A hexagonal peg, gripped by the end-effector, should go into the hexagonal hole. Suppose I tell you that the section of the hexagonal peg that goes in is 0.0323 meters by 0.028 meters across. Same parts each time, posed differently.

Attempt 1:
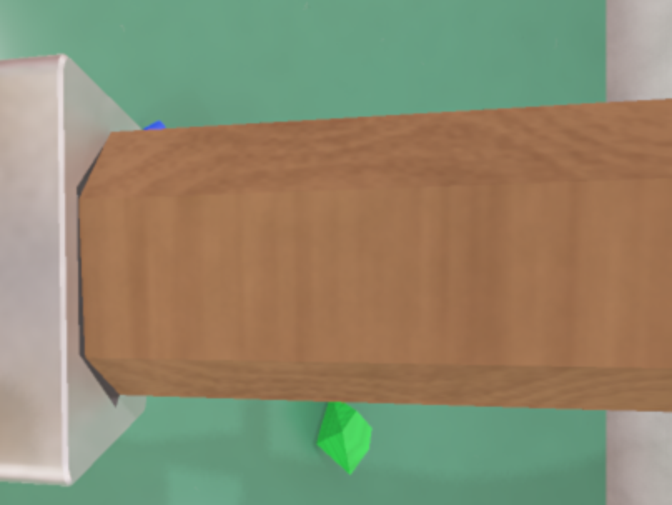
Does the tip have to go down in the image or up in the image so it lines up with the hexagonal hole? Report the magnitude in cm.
Down, 0.05 cm

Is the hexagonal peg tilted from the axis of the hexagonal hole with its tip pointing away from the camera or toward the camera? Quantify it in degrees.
0.0°

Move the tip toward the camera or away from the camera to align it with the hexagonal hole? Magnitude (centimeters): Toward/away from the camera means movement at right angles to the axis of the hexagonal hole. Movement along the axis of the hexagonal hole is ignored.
Toward, 0.02 cm

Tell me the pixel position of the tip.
(115, 266)

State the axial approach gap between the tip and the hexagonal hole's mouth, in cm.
0.01 cm

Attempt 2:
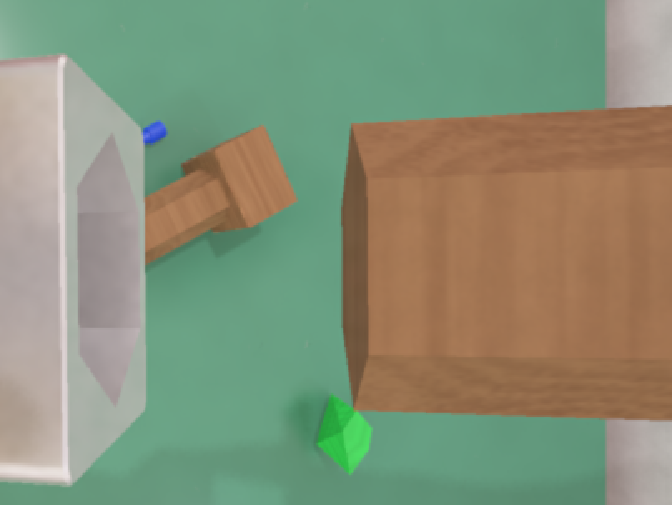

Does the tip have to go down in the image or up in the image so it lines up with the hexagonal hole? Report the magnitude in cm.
0.00 cm

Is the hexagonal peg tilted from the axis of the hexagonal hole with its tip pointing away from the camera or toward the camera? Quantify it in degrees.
0.0°

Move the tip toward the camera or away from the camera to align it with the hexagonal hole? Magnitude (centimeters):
0.00 cm

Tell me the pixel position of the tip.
(352, 267)

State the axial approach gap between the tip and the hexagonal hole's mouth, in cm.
2.78 cm

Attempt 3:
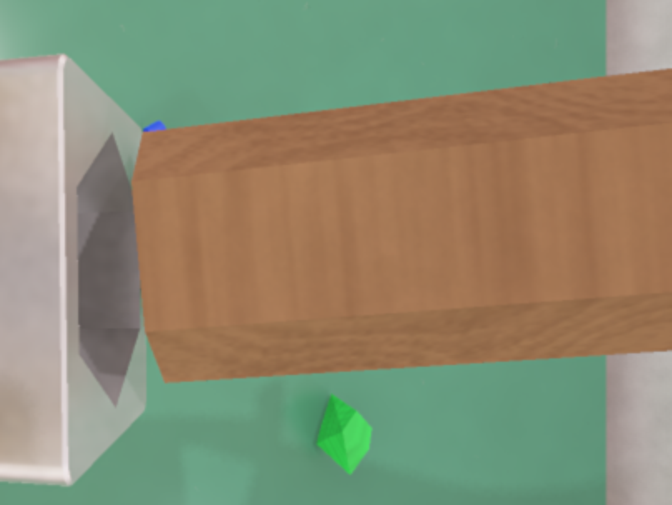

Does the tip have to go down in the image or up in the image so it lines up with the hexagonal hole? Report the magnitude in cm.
Down, 0.15 cm

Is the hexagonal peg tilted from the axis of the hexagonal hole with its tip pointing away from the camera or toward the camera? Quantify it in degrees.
Toward, 4.2°

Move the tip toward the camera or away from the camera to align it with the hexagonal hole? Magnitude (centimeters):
Toward, 0.53 cm

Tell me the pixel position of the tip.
(153, 257)

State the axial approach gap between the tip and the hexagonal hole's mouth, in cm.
0.39 cm

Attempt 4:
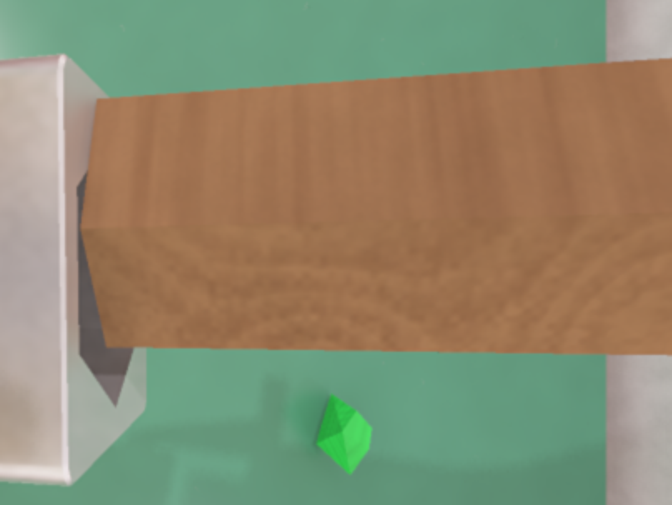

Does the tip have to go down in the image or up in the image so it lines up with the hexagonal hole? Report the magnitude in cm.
Down, 0.58 cm

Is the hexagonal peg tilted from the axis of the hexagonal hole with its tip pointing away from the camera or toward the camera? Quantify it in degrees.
0.0°

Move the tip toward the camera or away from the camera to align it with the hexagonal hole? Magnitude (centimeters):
Toward, 0.23 cm

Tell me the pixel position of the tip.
(118, 223)

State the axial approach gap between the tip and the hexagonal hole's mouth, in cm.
0.01 cm

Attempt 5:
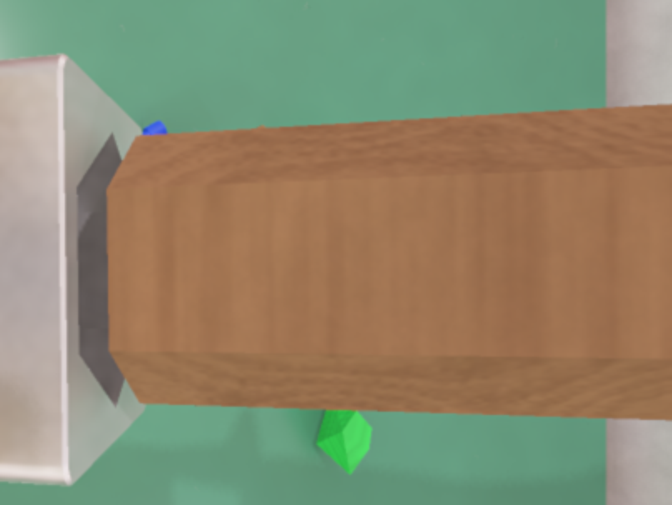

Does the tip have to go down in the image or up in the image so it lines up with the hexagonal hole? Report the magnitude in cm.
0.00 cm

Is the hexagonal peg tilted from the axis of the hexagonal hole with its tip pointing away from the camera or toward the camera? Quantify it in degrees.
0.0°

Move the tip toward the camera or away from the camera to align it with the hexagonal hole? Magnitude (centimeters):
Away, 0.02 cm

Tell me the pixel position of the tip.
(137, 269)

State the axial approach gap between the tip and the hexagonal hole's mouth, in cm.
0.30 cm

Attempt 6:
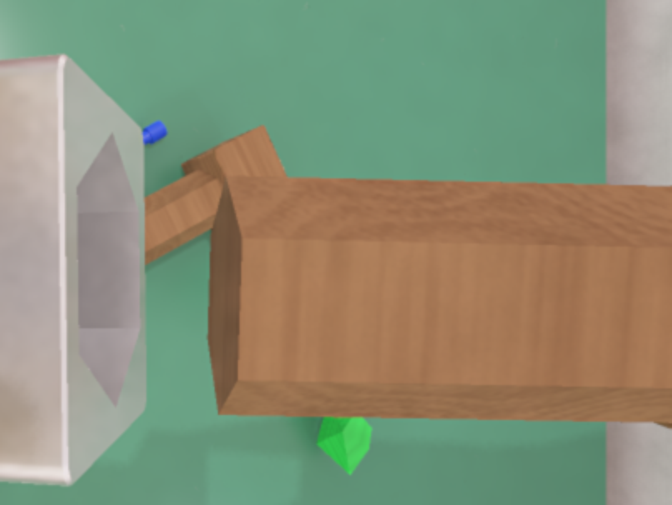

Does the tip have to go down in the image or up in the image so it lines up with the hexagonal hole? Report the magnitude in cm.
Up, 0.35 cm

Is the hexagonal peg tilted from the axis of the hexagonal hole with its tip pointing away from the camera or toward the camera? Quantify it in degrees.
Toward, 13.6°

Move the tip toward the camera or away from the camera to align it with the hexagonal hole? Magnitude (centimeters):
Toward, 1.12 cm

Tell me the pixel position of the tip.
(222, 297)

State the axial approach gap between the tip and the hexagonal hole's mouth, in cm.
1.21 cm

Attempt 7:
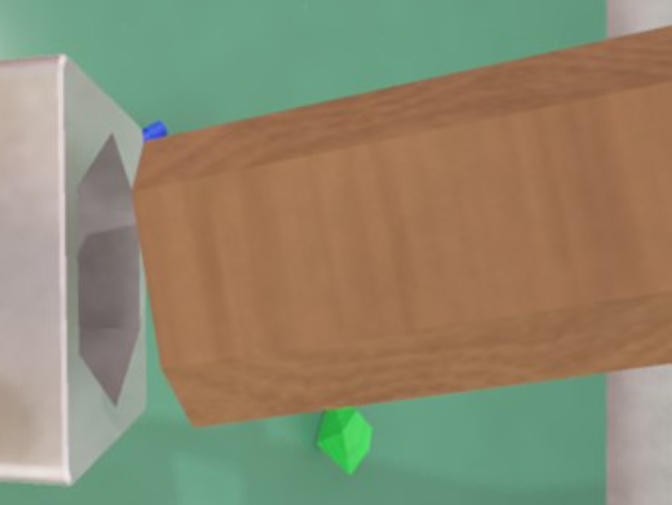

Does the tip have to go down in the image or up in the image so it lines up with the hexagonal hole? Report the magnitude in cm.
Up, 0.15 cm

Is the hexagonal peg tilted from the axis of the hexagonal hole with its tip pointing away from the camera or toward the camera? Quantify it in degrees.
Toward, 1.8°

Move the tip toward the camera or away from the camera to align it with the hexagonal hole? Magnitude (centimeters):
Away, 0.57 cm

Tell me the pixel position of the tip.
(168, 282)

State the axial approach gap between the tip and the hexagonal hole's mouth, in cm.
0.77 cm

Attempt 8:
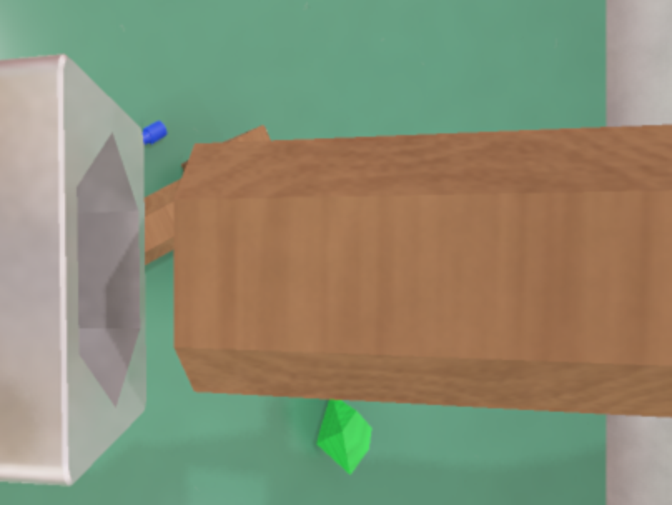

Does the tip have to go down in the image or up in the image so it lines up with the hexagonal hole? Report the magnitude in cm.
0.00 cm

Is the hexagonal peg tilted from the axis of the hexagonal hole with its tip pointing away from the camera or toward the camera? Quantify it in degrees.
Away, 1.8°

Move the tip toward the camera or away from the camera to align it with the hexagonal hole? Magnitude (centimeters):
Toward, 0.76 cm

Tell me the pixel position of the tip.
(194, 269)

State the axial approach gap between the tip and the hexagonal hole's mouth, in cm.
0.89 cm
